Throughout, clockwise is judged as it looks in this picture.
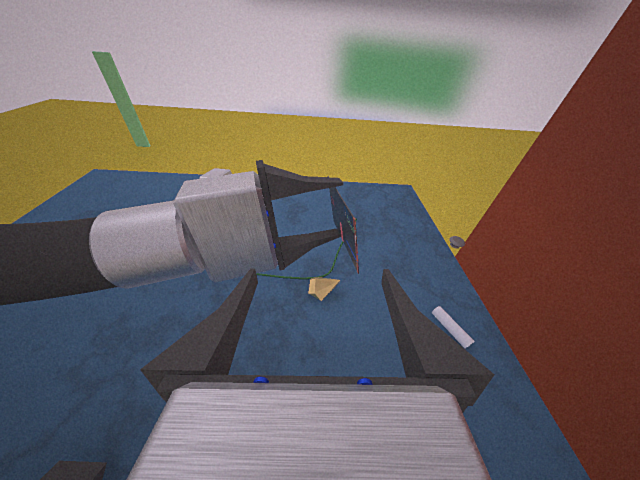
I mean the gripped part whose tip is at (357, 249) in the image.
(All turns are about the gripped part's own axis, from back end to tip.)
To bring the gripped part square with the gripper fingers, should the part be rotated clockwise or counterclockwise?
clockwise
